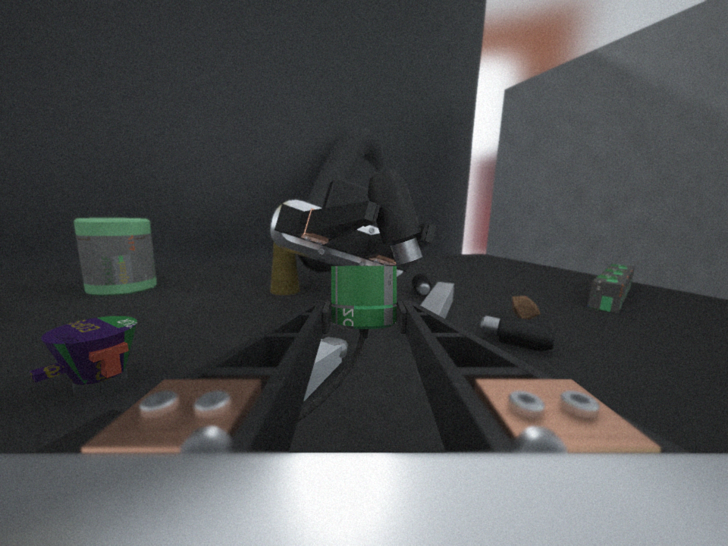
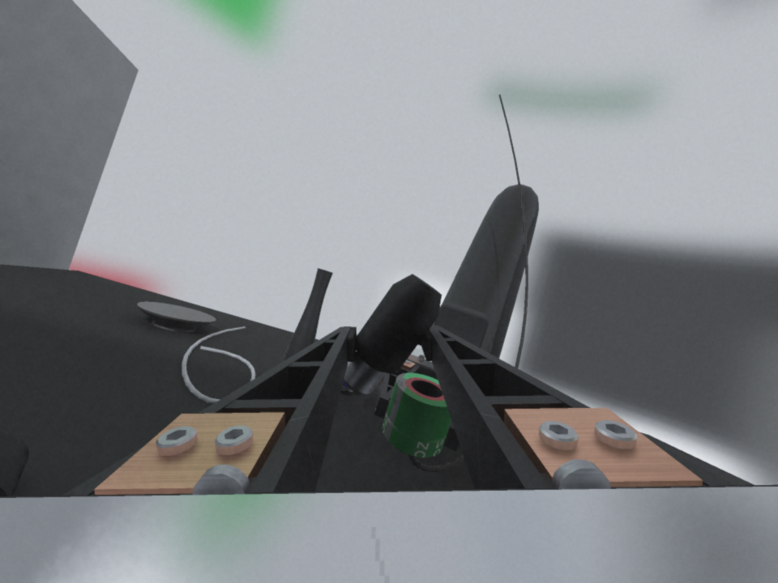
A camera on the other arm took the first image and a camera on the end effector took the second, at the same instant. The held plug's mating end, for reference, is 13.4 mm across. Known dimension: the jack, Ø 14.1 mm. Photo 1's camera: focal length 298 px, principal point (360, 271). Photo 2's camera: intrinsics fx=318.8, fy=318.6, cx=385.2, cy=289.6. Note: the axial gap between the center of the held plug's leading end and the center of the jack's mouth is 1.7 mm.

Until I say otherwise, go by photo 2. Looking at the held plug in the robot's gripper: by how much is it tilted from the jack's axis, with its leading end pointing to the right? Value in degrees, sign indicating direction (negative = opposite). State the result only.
-19.2
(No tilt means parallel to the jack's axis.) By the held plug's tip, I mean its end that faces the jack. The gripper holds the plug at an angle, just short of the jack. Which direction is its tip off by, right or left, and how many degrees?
Left, 19.2 degrees
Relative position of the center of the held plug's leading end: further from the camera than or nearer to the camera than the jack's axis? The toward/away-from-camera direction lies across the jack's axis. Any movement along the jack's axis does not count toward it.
nearer
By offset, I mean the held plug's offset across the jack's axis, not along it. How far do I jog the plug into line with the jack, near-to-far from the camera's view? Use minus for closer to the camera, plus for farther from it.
+21.1 mm
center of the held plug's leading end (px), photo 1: (410, 264)
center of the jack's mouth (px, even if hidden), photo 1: (363, 266)
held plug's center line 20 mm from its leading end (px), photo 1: (398, 226)
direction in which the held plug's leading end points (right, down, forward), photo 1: [0.32, 0.94, 0.10]
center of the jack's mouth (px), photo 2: (426, 388)
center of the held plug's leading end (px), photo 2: (354, 385)
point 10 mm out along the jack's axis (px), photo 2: (433, 367)
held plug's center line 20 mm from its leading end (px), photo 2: (384, 342)
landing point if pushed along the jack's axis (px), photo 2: (353, 389)
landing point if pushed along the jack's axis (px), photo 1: (410, 267)
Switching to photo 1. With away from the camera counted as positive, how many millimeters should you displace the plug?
-27.8 mm
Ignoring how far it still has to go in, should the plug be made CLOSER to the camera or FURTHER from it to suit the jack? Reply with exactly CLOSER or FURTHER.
CLOSER
